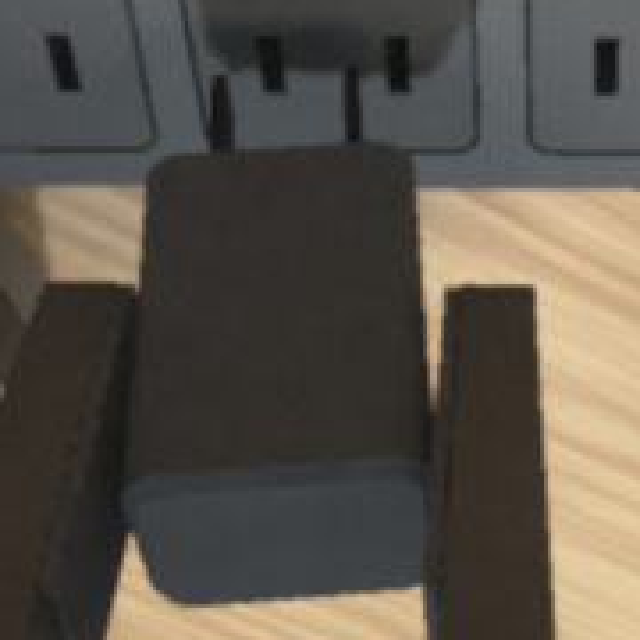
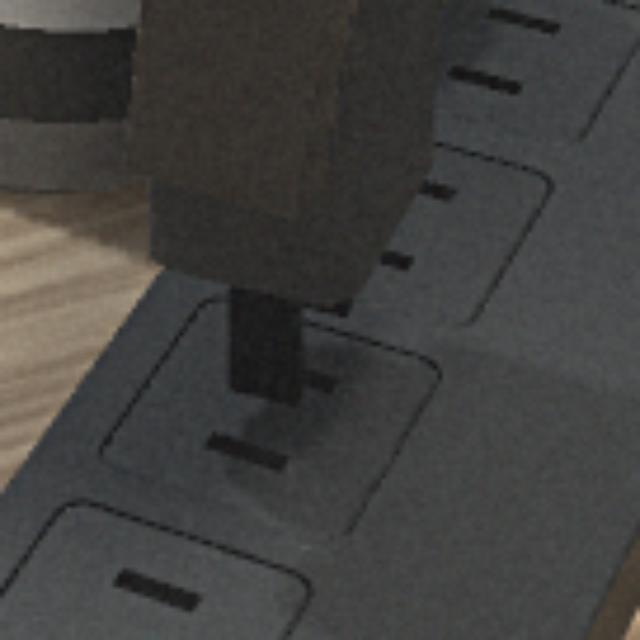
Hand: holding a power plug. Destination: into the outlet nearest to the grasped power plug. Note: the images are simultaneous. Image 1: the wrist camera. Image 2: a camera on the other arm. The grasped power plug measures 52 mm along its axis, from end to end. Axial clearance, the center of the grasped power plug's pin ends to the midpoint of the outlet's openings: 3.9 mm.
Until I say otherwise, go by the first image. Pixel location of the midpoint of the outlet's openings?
[334, 65]
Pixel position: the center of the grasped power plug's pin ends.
[288, 91]
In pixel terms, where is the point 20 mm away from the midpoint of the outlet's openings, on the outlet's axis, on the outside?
[312, 197]
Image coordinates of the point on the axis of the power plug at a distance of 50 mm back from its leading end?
[289, 519]
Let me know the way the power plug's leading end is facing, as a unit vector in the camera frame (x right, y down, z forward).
[-0.10, -0.76, 0.64]
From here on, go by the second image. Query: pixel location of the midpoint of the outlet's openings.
[272, 412]
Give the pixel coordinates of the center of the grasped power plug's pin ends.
[291, 351]
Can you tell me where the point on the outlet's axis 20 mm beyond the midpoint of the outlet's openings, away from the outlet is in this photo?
[300, 233]
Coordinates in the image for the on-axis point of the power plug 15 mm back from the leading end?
[291, 224]
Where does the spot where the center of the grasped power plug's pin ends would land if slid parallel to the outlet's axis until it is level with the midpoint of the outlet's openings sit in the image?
[285, 385]
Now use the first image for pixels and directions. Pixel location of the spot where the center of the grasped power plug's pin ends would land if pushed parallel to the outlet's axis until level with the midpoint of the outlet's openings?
[292, 67]
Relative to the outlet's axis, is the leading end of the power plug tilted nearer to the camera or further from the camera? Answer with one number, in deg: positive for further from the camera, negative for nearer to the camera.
-3
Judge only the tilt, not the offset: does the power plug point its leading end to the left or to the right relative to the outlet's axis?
Left
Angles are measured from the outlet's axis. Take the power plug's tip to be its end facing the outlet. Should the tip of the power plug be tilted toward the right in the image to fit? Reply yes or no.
yes
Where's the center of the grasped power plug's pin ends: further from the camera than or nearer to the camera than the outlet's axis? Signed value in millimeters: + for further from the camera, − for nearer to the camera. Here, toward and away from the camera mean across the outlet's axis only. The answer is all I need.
+1.3
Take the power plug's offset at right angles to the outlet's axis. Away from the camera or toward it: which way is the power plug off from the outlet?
away
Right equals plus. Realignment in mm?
4.0 mm
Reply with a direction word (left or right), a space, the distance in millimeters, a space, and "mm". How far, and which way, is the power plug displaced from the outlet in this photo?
left 4.0 mm
